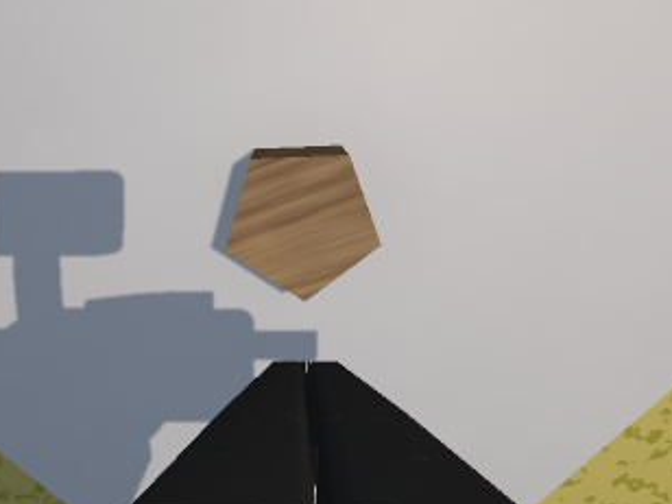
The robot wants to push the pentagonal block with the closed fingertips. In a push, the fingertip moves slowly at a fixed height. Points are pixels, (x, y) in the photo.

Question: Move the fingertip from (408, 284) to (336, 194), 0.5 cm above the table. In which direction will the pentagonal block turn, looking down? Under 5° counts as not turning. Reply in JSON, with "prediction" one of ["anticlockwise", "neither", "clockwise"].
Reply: {"prediction": "anticlockwise"}
